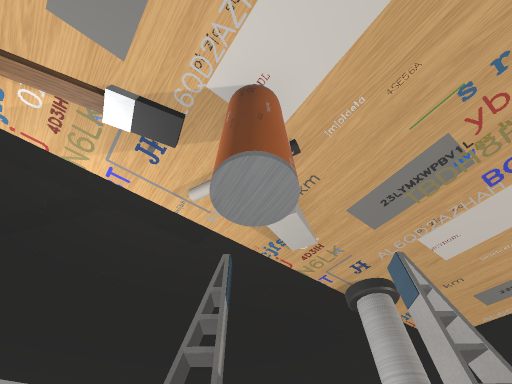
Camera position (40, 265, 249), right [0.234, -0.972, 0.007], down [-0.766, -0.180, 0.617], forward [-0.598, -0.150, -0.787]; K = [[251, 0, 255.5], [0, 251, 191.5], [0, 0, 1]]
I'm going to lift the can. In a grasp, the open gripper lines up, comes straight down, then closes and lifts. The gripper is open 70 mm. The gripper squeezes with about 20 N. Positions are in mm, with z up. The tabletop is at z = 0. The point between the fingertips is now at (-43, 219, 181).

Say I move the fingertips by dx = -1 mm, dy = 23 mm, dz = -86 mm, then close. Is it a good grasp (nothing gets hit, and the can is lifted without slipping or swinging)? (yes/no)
yes
